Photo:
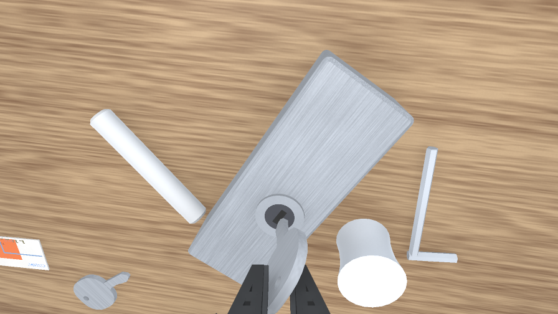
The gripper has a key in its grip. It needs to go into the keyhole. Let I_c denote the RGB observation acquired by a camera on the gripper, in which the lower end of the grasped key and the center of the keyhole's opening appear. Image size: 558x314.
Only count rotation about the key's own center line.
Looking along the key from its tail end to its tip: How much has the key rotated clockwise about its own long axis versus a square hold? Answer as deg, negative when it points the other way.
30
